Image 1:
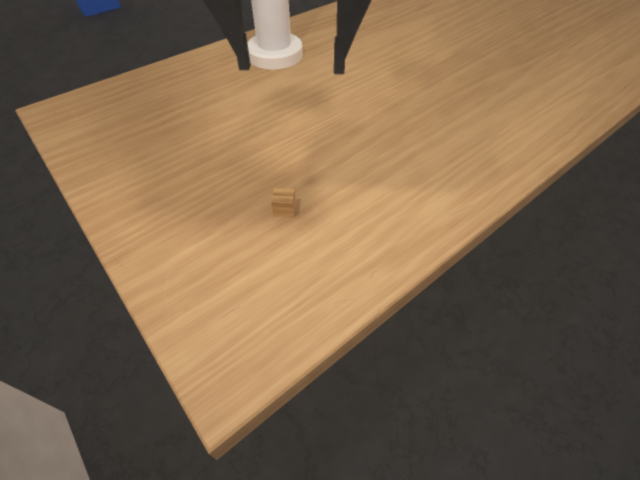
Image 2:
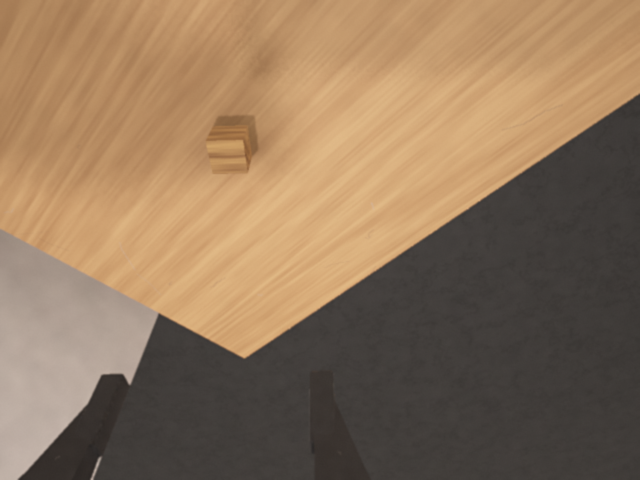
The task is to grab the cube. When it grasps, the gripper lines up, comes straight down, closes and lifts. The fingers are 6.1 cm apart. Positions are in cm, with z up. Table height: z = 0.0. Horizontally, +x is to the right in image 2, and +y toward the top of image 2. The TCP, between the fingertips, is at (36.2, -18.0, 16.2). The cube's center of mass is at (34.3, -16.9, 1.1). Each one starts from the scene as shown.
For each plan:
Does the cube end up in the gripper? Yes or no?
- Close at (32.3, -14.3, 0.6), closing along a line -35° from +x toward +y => No
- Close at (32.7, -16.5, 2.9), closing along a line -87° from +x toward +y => No
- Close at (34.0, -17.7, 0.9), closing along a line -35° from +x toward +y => No
